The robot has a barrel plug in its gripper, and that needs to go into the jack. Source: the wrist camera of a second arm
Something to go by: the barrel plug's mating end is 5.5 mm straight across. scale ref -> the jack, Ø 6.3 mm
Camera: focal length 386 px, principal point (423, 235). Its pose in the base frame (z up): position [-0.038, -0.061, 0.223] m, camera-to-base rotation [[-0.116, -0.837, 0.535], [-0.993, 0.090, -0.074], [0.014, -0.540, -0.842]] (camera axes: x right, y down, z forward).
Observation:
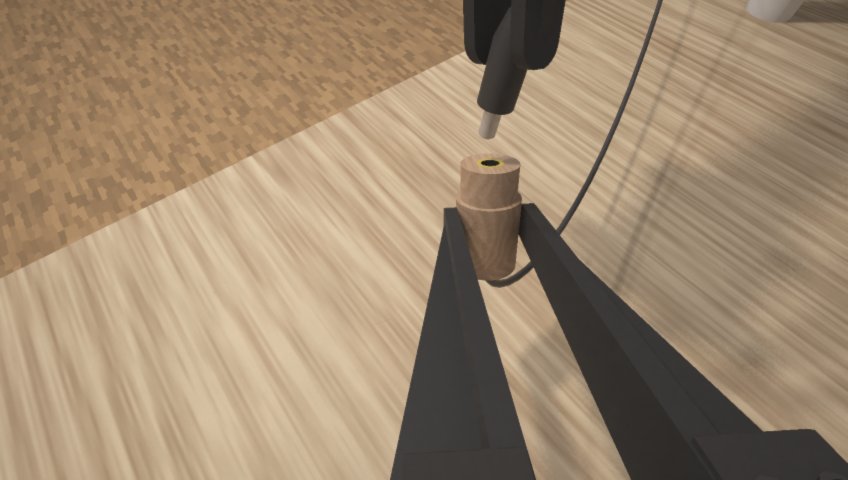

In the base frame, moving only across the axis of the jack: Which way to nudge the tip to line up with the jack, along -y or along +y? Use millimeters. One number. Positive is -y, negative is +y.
+2
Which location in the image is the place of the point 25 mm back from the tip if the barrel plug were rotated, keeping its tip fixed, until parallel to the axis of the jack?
(489, 48)
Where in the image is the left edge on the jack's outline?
(480, 163)
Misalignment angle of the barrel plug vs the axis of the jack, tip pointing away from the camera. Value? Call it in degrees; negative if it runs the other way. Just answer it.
+16.4
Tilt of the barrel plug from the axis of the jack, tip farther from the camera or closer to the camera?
farther
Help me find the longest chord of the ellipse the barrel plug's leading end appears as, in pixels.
12 px
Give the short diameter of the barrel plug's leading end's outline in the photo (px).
7 px
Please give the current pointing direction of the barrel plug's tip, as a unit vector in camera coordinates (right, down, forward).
[-0.13, 0.66, 0.74]
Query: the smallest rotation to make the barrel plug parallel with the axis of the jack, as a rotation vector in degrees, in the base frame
[-7, 19, 4]
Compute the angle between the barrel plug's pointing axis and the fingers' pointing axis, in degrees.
20.6 degrees
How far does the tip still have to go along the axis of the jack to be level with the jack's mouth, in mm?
9 mm
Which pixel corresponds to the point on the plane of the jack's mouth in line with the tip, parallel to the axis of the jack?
(484, 163)
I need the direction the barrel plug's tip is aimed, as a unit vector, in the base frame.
[-0.14, 0.14, -0.98]
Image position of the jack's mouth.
(490, 163)
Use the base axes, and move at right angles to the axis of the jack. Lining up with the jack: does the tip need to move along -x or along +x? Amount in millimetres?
0 mm
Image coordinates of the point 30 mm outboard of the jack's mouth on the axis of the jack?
(494, 64)
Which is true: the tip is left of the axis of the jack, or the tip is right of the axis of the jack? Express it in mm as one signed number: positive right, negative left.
-2
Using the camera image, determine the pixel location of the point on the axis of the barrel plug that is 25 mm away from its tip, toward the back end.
(509, 57)
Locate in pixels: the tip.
(486, 135)
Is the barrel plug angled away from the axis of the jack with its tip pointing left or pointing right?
left
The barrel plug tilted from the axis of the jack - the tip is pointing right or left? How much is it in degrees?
left, 12.6 degrees
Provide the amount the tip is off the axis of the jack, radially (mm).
2 mm
